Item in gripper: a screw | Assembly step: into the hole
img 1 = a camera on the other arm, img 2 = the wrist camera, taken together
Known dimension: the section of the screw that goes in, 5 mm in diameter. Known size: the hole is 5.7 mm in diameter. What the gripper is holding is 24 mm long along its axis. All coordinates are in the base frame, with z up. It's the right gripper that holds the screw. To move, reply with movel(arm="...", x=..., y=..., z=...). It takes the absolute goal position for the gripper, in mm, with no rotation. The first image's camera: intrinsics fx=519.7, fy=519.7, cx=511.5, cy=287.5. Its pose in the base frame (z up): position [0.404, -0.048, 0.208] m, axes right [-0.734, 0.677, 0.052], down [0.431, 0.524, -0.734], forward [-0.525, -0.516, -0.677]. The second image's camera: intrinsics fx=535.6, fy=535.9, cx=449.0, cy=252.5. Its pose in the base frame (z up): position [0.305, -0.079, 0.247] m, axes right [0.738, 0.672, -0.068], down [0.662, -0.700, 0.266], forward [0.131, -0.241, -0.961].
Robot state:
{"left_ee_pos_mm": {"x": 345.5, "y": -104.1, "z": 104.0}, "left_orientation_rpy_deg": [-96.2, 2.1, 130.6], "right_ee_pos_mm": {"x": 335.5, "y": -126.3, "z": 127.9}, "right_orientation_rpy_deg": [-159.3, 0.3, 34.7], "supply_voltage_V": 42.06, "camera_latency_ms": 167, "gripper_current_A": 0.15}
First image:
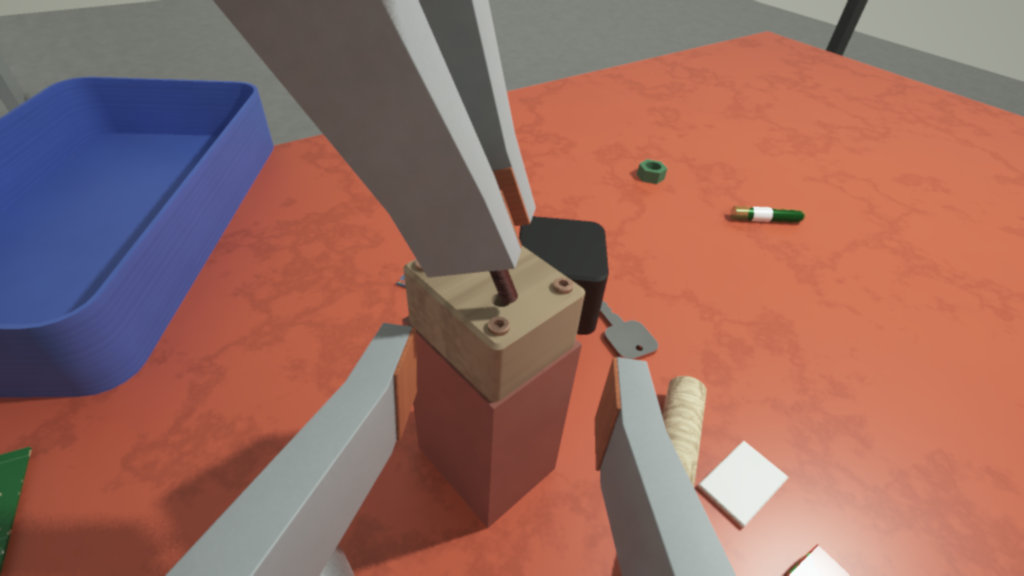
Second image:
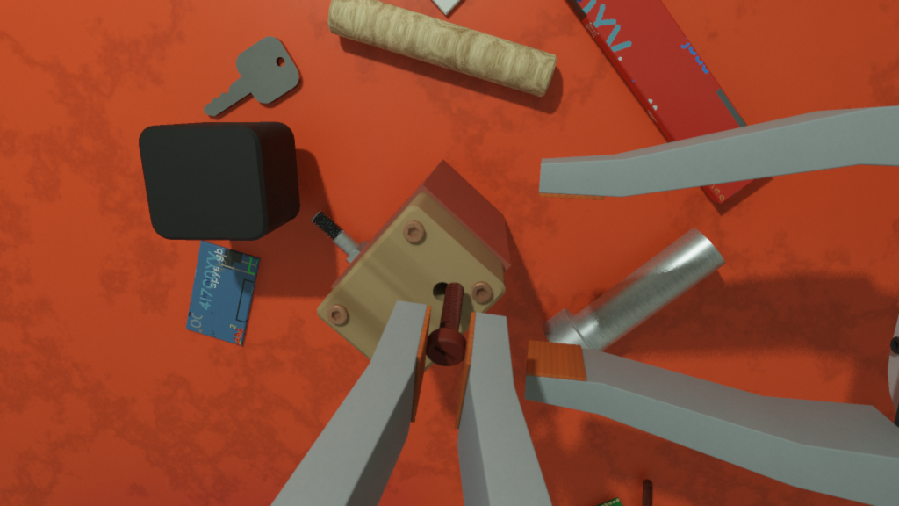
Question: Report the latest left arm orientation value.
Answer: [-96.2, 2.1, 130.6]

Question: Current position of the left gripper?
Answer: {"x": 345.5, "y": -104.1, "z": 104.0}

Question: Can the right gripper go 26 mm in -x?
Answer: movel(arm="right", x=309.5, y=-126.3, z=127.9)
